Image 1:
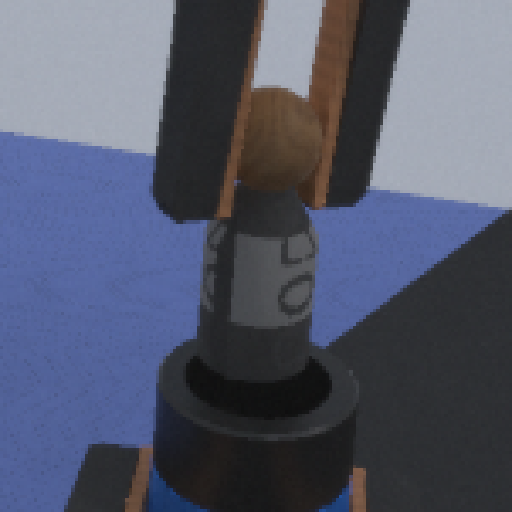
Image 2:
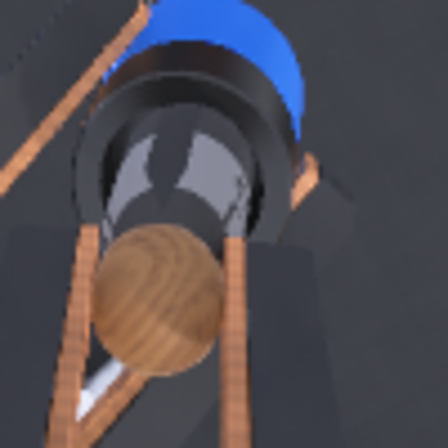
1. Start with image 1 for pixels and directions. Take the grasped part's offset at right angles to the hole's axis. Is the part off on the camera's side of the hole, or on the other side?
the other side
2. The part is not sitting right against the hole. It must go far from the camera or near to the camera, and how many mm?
Near to the camera, by 2.5 mm.
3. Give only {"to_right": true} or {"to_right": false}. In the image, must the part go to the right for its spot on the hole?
{"to_right": true}
